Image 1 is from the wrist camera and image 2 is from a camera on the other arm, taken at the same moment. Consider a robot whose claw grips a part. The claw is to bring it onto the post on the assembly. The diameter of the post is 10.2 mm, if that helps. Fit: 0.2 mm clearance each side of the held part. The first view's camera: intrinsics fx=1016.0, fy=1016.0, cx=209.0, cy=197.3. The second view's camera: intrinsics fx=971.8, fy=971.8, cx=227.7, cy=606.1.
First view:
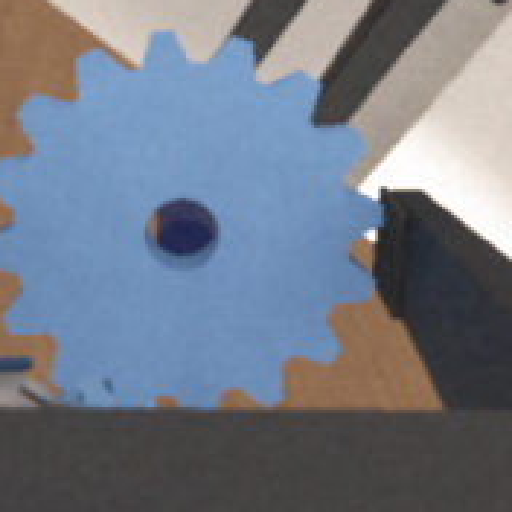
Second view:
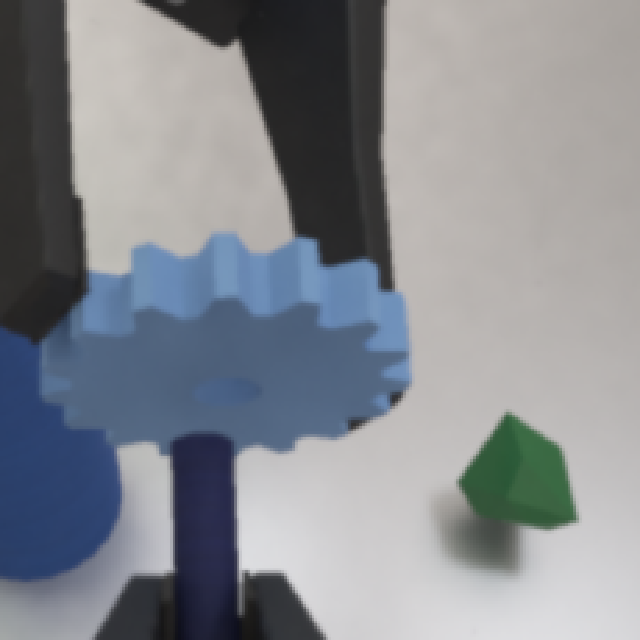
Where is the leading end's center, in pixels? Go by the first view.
(182, 222)
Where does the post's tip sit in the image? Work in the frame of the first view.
(186, 250)
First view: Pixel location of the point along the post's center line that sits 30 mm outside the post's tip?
(186, 302)
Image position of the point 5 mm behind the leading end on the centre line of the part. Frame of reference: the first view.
(182, 228)
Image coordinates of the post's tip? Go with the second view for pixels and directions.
(201, 444)
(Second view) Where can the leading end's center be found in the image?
(226, 392)
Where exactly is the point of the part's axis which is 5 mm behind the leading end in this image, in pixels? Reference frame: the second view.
(225, 362)
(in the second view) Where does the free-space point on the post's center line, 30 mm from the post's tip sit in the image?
(195, 272)
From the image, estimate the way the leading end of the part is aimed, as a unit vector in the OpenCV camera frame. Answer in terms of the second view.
[0.04, 0.98, -0.21]
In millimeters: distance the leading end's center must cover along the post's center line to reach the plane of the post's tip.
6.7 mm
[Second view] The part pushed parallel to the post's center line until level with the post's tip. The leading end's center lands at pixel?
(228, 433)
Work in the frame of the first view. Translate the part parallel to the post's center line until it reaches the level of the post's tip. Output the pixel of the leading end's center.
(182, 213)
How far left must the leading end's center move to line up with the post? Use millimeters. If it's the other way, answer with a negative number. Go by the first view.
-0.5
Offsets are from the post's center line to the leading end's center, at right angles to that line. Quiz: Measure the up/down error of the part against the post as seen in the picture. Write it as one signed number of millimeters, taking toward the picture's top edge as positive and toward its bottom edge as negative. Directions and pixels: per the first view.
+5.9 mm
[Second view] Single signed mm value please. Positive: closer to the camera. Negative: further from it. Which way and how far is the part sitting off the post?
4.2
